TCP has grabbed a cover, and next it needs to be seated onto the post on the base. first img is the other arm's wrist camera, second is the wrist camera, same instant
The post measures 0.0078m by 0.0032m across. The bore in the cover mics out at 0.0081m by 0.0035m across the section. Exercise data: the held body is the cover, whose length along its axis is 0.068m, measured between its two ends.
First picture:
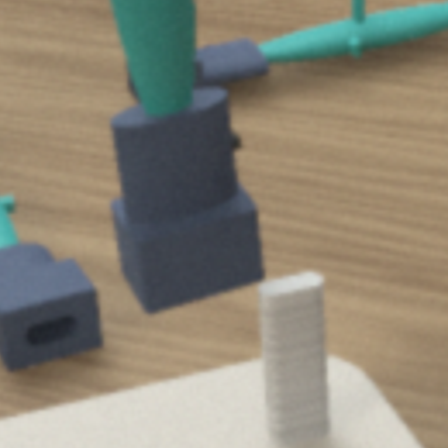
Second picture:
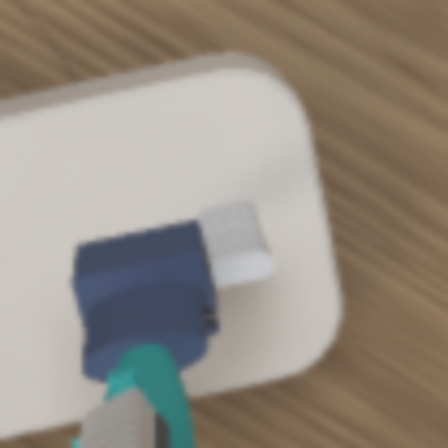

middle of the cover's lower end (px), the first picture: (193, 277)
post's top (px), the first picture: (290, 283)
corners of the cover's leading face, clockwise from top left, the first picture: (120, 272), (237, 238), (267, 282), (146, 317)
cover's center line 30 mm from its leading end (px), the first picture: (160, 48)
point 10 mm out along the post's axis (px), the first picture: (285, 207)
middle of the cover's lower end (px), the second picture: (146, 270)
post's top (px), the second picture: (241, 269)
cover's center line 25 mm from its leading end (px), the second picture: (144, 368)
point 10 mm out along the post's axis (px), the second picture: (249, 298)
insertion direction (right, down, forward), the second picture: [-0.05, -0.36, 0.93]
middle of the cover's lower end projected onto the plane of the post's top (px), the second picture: (145, 264)
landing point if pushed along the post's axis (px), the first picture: (194, 291)
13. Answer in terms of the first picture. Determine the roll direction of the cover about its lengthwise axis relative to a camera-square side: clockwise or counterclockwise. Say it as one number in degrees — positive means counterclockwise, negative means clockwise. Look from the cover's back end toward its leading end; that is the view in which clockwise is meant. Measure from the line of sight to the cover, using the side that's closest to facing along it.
+14.6
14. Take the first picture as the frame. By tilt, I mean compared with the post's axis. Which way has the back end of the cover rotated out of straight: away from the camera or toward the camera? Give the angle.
Toward the camera, 4.8°
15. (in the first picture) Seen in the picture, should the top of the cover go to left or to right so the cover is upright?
right
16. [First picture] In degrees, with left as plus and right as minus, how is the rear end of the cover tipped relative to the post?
+2.4°
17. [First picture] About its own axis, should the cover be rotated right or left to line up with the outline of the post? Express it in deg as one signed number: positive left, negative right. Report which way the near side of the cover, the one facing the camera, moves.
+1.0
